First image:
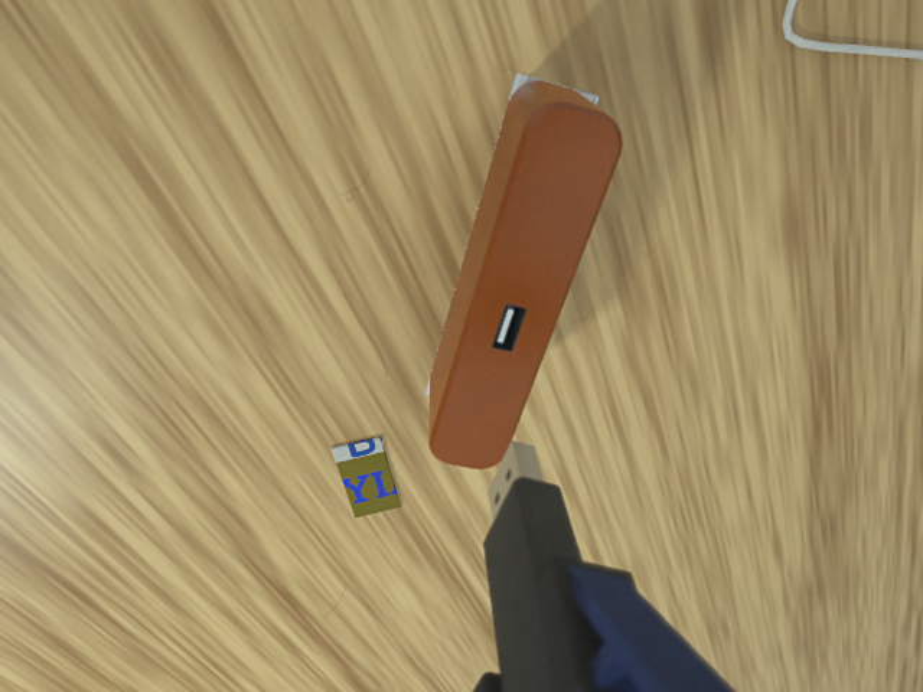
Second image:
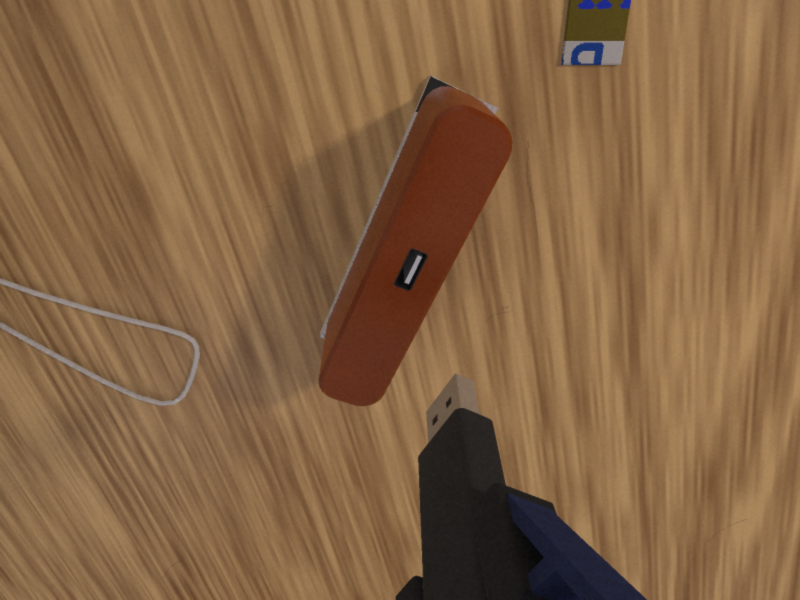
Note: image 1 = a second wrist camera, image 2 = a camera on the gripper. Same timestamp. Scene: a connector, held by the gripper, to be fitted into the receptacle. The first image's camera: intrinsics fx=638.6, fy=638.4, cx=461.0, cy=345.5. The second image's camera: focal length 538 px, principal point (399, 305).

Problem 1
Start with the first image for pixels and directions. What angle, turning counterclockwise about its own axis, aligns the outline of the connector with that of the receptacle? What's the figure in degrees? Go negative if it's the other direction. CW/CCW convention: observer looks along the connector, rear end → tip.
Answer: +5
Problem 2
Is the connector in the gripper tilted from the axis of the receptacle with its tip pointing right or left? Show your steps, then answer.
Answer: Tip at (510, 468)
20 mm back along its center line: (528, 552)
If it were straight, that would be at (524, 556)
The difference has a component of 4.8 px right
At about 6.67 px/mm, that's 4.8 / 6.67 = 0.7 mm
Its rear end leans asin(0.7 / 20) = 2° that way, so its tip points left
So: Left
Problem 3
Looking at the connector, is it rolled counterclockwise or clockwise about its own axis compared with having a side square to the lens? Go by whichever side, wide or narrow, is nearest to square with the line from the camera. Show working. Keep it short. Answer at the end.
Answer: Across its tip, its midline runs from (499, 465) to (522, 471)
Square to the camera, that would run from (498, 471) to (523, 466)
So it's rolled about 31° clockwise
So: Clockwise
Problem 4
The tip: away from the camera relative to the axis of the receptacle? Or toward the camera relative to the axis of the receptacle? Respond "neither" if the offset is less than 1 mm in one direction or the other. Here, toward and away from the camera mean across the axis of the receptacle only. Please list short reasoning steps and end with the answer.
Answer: The first image: tip at (510, 468), receptacle at (509, 328)
The second image: tip at (449, 396), receptacle at (410, 270)
Let g be the gap along the axis, d the offset away from the first image's camera, and s the offset to the right in the first image
s ≈ -5.0 mm
In the first image it looks 24.5 mm out along the axis: 0.48 g + 0.88 d + 0.03 s = 24.5
In the second image it looks 27.0 mm out along the axis: 0.44 g - 0.9 d - 0.07 s = 27.0
Solving: g = 55.7 mm, d = -2.4 mm
So: Toward
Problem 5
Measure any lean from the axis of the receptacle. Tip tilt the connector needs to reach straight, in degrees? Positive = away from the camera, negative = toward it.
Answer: -2°
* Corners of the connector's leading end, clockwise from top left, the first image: (511, 439), (535, 445), (510, 497), (487, 491)
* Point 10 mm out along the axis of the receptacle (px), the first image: (513, 347)
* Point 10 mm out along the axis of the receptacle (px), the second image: (412, 285)
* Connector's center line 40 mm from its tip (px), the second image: (471, 581)
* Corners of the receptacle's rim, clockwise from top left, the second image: (411, 249), (427, 255), (409, 290), (394, 284)
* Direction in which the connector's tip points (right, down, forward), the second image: [0.00, -0.53, 0.85]
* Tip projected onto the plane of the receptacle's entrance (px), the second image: (427, 276)
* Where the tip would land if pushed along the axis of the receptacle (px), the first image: (488, 323)
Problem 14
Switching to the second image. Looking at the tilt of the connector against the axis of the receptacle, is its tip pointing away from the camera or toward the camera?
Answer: Toward
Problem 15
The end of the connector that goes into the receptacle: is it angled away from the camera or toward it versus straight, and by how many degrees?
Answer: Toward the camera, 2°
